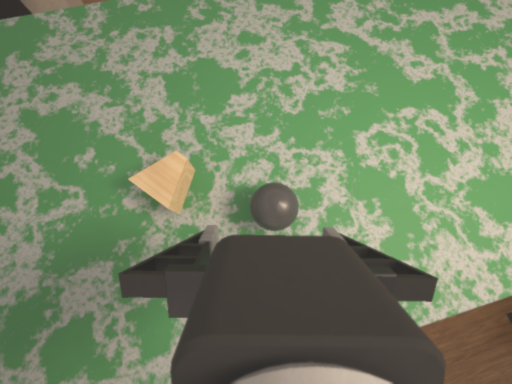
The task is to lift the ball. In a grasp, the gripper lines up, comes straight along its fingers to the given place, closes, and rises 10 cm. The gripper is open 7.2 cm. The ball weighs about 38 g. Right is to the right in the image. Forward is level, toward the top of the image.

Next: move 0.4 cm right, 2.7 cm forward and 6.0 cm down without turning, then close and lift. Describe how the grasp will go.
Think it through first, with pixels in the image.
Open fingertips: [233, 211] and [305, 213]
Their height above the table: 2.8 cm
Way in: clear.
The fingers overlap it by 1.9 cm from their tips.
Width at the pads: 4.6 cm
Once gripped, the pads press on it about 15° from head-on.
Weight: about 38 g
Center of mass: [274, 206]
The pads can hold that.
Answer: It's held firmly, and lifts cleanly.

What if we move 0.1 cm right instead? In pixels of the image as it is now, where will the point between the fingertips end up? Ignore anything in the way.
[271, 234]

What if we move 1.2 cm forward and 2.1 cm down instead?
[268, 221]

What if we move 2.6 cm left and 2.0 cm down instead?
[235, 236]
